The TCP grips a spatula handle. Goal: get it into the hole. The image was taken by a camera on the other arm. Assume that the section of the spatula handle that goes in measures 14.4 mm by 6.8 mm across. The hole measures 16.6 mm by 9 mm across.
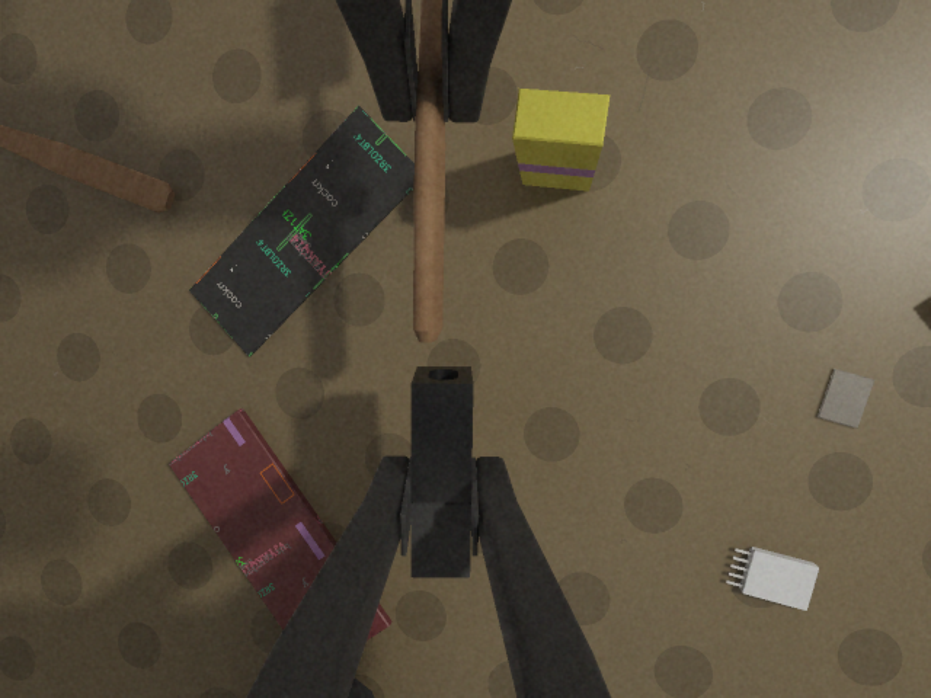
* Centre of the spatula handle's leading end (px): (428, 340)
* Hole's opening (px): (443, 374)
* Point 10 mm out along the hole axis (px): (443, 342)
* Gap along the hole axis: 9.4 mm
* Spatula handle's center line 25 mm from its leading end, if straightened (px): (428, 260)
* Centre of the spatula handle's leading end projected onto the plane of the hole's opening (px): (427, 370)
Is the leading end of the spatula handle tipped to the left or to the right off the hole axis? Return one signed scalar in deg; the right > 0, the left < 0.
0
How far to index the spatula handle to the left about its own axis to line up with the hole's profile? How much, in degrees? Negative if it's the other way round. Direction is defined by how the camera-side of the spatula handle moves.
-16
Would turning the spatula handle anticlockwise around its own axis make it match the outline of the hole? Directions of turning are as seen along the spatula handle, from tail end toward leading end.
Yes
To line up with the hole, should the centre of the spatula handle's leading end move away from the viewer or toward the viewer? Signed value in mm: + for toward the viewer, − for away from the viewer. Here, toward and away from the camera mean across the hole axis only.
6.4
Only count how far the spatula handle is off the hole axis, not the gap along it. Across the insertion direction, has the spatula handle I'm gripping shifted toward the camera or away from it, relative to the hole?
It has shifted away from the camera.
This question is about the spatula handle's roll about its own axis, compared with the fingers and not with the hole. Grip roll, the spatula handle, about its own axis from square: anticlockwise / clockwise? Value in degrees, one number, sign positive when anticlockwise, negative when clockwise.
-16
